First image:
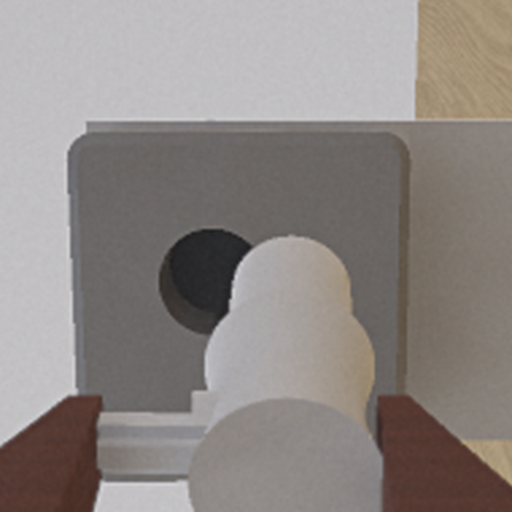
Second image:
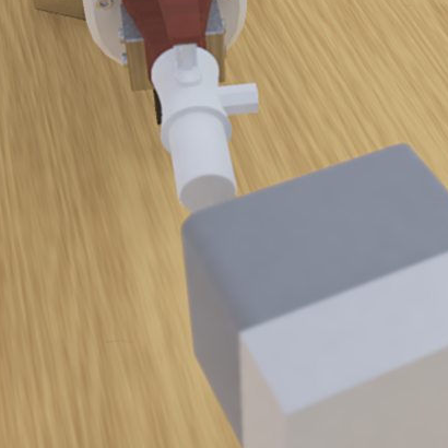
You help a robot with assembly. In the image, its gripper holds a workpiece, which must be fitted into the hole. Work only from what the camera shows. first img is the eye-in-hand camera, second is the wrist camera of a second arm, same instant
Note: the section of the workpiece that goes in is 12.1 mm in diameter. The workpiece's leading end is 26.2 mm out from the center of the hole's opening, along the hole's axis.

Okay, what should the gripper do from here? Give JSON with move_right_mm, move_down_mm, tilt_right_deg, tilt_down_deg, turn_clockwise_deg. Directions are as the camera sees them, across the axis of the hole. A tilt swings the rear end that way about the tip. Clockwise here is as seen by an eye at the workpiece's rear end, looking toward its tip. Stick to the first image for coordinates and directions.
{"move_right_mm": -9.3, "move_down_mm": 2.5, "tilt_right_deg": 1, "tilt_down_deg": -16, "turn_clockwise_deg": 0}
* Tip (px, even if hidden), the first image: (291, 289)
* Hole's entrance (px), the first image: (212, 282)
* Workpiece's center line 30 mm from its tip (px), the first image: (288, 430)
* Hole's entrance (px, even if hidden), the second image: (275, 247)
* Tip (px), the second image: (207, 194)
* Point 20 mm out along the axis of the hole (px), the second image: (230, 176)
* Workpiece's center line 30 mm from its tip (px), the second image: (190, 99)
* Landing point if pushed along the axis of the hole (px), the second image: (263, 284)
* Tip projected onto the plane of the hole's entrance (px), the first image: (289, 261)
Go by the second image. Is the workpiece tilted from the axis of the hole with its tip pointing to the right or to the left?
Left
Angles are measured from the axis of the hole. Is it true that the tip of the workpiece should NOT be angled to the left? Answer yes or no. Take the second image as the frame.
yes
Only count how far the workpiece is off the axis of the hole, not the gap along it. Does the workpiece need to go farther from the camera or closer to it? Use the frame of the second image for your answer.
Closer to the camera, by 8 mm.
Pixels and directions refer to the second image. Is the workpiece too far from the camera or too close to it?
Too far from the camera, by 8 mm.
